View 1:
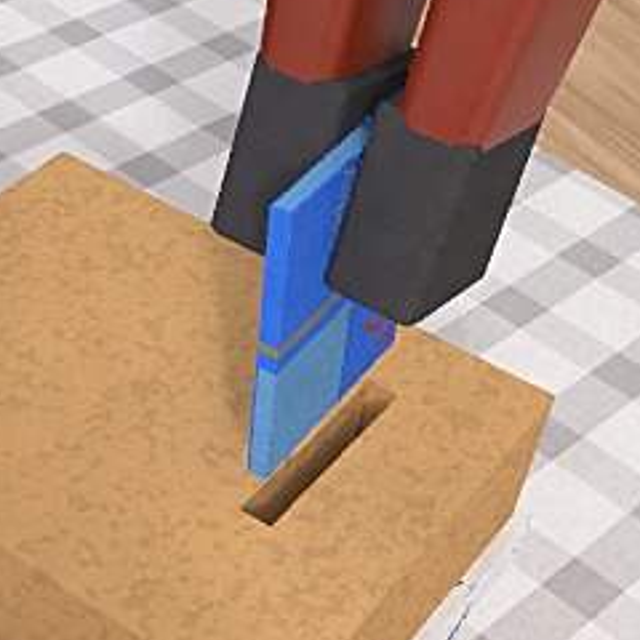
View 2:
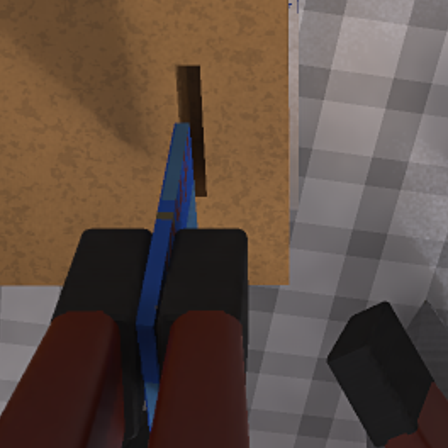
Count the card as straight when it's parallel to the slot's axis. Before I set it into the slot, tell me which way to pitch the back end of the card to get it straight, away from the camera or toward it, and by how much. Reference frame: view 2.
Toward the camera by 5°
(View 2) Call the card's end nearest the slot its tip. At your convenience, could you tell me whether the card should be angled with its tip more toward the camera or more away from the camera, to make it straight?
Away
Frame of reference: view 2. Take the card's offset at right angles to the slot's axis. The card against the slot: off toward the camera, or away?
away
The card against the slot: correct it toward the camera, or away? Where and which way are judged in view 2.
toward the camera
